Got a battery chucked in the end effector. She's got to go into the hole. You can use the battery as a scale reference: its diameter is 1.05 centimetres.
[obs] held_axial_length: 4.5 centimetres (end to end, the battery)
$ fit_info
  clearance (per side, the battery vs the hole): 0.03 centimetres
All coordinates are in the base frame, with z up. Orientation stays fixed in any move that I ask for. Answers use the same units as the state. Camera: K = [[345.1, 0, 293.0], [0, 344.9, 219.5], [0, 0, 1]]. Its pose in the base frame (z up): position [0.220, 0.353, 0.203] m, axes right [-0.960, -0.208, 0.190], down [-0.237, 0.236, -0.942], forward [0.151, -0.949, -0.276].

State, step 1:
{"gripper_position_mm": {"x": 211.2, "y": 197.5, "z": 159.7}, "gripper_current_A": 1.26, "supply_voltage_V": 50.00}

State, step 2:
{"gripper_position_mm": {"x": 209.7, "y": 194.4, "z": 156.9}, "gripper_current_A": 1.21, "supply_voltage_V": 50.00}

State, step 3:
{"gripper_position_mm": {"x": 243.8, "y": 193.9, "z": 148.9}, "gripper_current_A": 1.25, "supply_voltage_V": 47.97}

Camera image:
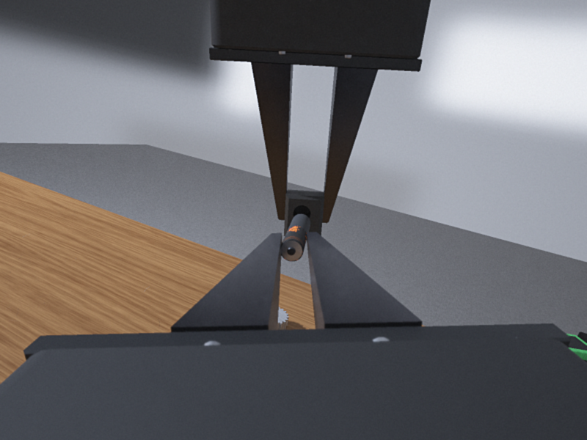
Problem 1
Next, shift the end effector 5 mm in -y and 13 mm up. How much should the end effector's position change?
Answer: {"x": 0.0, "y": -5.0, "z": 13.0}
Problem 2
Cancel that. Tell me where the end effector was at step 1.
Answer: {"x": 211.2, "y": 197.5, "z": 159.7}
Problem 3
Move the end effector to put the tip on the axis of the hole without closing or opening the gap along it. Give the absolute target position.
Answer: {"x": 243.5, "y": 193.9, "z": 147.5}
